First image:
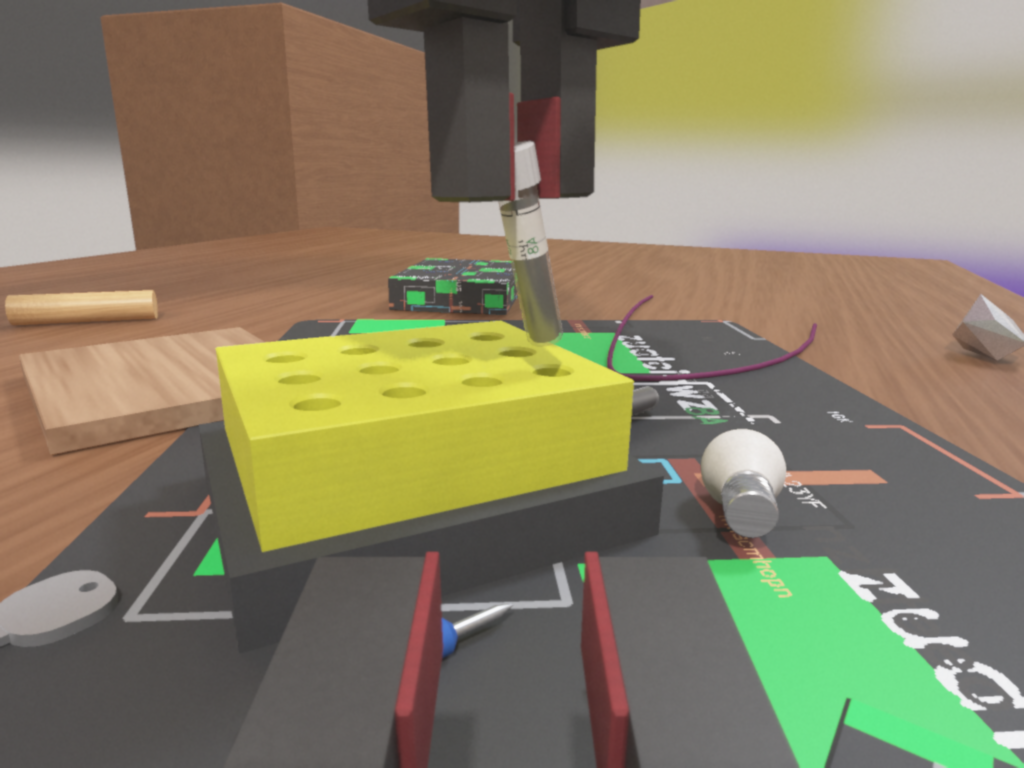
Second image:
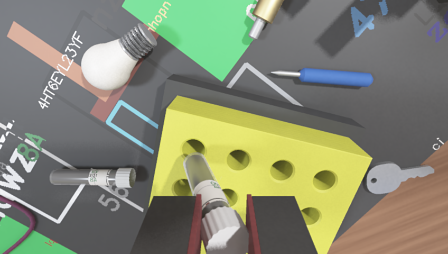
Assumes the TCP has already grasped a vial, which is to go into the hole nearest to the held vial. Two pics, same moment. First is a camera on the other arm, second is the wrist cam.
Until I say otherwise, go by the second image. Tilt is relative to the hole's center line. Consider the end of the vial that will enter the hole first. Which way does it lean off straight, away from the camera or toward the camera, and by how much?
Away from the camera, 5°

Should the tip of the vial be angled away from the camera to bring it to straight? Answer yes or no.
no
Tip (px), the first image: (545, 339)
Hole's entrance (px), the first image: (551, 370)

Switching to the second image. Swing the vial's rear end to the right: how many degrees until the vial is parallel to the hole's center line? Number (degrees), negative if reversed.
-16

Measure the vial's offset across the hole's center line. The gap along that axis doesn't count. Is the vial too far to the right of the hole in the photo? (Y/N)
Y

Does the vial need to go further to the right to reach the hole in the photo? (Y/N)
N

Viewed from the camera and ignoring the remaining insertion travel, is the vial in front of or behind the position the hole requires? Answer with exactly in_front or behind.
behind
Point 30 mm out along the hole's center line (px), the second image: (182, 185)
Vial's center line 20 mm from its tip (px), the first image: (532, 271)
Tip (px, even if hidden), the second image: (194, 162)
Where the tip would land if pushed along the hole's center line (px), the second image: (196, 153)
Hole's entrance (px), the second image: (193, 150)
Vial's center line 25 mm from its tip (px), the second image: (207, 192)
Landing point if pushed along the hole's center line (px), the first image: (544, 370)
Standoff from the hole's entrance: 9 mm
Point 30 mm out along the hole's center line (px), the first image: (555, 261)

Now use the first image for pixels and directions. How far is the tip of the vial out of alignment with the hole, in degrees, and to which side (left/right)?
12 degrees, right

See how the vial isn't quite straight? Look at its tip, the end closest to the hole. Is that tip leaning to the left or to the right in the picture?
Right
